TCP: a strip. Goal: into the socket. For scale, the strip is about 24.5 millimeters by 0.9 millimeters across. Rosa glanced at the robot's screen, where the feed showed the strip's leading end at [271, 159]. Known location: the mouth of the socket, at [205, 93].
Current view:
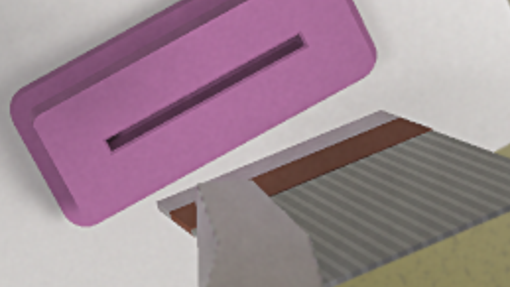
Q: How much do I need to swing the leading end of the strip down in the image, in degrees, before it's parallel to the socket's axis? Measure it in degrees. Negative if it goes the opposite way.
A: -1
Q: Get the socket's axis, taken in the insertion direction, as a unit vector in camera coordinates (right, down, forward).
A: [-0.09, -0.18, 0.98]
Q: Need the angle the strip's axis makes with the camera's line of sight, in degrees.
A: 26°
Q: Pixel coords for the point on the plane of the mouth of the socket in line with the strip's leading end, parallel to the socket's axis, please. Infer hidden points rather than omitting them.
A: [214, 111]
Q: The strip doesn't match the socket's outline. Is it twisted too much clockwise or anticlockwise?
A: clockwise
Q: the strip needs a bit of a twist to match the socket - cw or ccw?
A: ccw
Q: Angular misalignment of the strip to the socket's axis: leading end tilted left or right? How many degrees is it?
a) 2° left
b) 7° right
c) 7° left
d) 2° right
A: c
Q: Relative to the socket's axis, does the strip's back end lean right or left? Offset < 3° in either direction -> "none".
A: right
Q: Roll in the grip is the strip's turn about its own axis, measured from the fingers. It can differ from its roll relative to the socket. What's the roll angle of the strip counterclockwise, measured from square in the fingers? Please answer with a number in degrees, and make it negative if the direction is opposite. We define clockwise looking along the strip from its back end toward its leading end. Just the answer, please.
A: +17
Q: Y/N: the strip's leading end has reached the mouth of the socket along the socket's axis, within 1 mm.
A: no
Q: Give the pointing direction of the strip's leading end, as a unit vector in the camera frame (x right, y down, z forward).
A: [-0.21, -0.15, 0.97]
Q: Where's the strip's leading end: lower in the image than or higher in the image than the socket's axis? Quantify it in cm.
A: lower, 0.21 cm
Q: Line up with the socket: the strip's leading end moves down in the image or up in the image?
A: up
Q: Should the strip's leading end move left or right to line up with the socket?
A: left
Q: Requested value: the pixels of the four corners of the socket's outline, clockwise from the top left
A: [105, 140], [299, 34], [305, 45], [111, 152]
